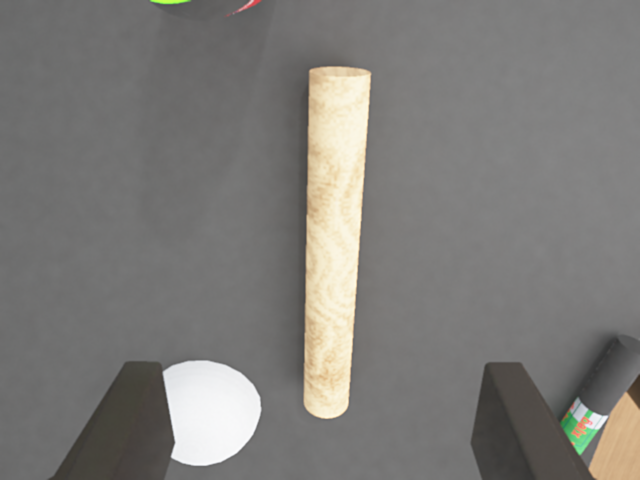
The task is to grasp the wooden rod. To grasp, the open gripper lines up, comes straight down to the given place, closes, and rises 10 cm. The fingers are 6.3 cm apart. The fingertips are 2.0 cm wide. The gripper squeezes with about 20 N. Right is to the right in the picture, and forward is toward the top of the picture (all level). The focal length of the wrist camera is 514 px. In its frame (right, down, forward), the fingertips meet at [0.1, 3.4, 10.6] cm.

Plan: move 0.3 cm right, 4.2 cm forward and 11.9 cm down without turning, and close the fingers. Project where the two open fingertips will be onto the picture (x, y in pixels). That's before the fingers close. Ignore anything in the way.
[247, 85] and [415, 85]

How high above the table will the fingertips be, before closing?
1.2 cm

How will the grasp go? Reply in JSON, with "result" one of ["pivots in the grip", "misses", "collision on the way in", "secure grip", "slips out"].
{"result": "secure grip"}

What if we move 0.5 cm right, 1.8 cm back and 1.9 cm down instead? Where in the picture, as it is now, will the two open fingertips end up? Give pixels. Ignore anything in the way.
[219, 399] and [467, 399]
